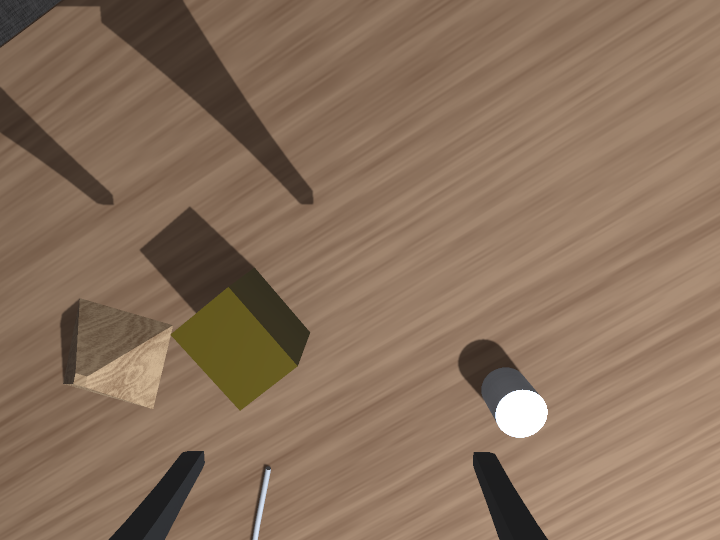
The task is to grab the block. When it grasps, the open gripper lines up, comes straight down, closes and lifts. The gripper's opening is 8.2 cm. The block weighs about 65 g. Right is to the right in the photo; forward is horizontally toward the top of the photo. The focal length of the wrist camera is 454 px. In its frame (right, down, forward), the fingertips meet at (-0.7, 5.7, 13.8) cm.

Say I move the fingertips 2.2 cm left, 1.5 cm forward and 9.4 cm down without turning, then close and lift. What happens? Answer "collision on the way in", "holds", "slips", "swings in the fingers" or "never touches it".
collision on the way in

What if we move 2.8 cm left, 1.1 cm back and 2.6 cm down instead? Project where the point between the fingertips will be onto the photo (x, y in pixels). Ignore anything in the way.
(266, 442)

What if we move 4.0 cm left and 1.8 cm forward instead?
(204, 403)

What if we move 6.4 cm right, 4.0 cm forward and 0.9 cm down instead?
(547, 324)

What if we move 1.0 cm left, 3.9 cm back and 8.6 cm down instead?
(328, 426)
